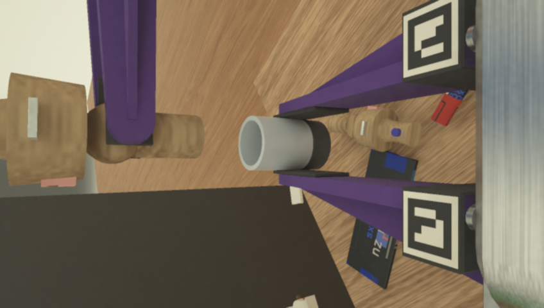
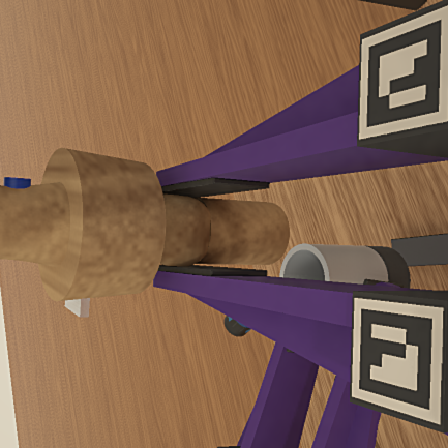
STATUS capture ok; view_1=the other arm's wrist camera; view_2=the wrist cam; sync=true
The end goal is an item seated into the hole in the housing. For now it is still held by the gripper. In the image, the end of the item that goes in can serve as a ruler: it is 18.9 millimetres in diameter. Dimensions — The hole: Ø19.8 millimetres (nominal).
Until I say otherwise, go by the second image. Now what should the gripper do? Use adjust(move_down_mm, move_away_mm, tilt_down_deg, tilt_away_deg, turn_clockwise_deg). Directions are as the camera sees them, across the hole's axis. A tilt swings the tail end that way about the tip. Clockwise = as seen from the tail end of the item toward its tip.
adjust(14.3, 6.2, 0, 0, 0)
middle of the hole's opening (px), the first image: [250, 143]
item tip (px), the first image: [197, 137]
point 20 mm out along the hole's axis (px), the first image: [206, 141]
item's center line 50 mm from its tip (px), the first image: [67, 131]
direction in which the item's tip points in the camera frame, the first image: [0.85, 0.01, 0.52]
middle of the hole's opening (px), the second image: [303, 280]
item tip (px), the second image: [270, 233]
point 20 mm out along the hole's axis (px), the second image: [252, 280]
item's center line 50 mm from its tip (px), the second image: [117, 227]
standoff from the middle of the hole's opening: 18 mm
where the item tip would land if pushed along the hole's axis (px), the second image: [317, 235]
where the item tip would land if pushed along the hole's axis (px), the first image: [235, 138]
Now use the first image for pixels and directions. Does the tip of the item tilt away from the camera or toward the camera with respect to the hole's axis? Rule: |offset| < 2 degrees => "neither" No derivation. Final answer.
neither
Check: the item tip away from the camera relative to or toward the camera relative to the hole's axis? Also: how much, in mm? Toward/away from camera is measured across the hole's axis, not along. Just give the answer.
away, 15 mm
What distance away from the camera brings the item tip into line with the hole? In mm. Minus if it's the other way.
-15
